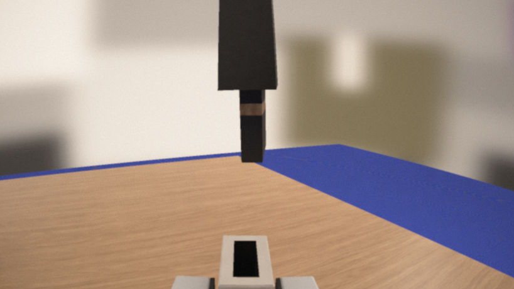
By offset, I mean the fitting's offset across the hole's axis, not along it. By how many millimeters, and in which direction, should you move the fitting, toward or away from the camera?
9.2 mm toward the camera
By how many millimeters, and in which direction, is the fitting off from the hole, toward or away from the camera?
9.2 mm away from the camera
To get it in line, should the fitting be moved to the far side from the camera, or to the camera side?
To the camera side, 9.2 mm.
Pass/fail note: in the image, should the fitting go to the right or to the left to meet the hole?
To the left
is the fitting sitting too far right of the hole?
yes
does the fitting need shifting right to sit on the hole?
no
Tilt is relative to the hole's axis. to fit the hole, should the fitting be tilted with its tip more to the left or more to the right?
left
